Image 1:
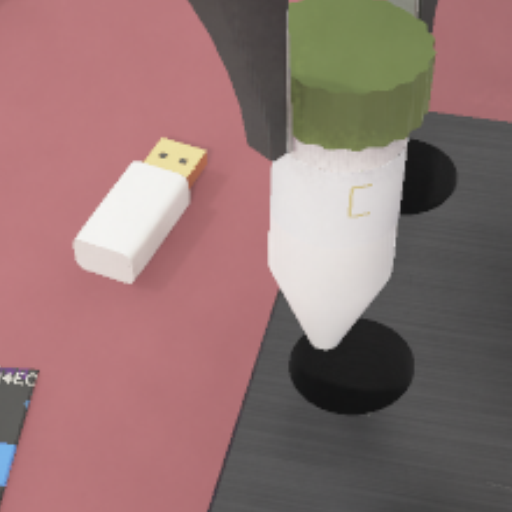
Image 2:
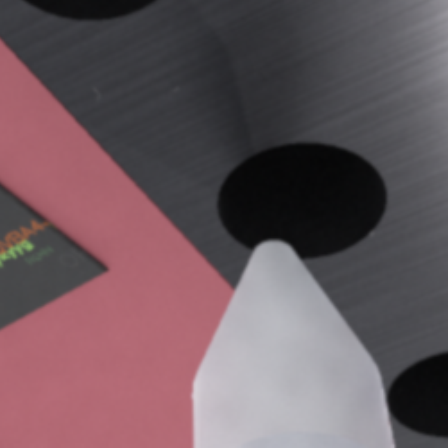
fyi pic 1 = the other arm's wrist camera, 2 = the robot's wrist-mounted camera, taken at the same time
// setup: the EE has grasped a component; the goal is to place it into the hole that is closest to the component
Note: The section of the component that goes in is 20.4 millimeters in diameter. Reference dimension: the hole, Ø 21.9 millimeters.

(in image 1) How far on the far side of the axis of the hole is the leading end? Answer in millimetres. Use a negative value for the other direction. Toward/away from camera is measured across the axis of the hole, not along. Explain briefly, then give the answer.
Image 1: leading end at (324,338), hole at (351,364)
Image 2: leading end at (273,255), hole at (301,203)
Let g be the gap along the axis, d the offset away from image 1's camera, and s the offset to the right in image 1
s ≈ -4.7 mm
In image 1 it looks 4.4 mm out along the axis: 0.63 g + 0.77 d + 0.01 s = 4.4
In image 2 it looks 5.7 mm out along the axis: 0.77 g - 0.52 d - 0.37 s = 5.7
Solving: g = 5.8 mm, d = 1.0 mm
=> 1.0
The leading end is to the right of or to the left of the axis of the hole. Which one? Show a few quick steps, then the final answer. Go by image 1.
Leading end at (324,338), hole at (351,364)
Gap along the axis ≈ 5.8 mm
Pushed straight in, it lands at (324,360)
Its miss has a component of 26.9 px left
Scale that way ≈ 5.76 px/mm
Offset = 26.9 / 5.76 = 4.7 mm
=> left
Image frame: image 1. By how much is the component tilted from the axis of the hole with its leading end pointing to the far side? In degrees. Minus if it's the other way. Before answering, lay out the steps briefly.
Leading end at (324,338)
50 mm back along its center line: (343,103)
If it were straight, that would be at (321,118)
The difference has a component of 16.2 px to the far side
At about 4.46 px/mm, that's 16.2 / 4.46 = 3.6 mm
Its tail end leans asin(3.6 / 50) = 4° that way, so its leading end points to the near side
=> -4
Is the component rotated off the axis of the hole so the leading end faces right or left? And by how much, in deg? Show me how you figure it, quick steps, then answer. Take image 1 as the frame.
Leading end at (324,338)
50 mm back along its center line: (343,103)
If it were straight, that would be at (321,118)
The difference has a component of 22.0 px right
At about 6.76 px/mm, that's 22.0 / 6.76 = 3.3 mm
Its tail end leans asin(3.3 / 50) = 4° that way, so its leading end points left
=> left, 4°
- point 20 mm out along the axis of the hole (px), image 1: (352,287)
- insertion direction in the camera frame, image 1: [0.02, 0.69, 0.73]
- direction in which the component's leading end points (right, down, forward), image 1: [-0.05, 0.74, 0.67]
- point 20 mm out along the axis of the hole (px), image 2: (321,351)
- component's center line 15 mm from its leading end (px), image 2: (284,364)
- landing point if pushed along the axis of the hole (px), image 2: (269,216)
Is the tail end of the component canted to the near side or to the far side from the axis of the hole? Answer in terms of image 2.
near side
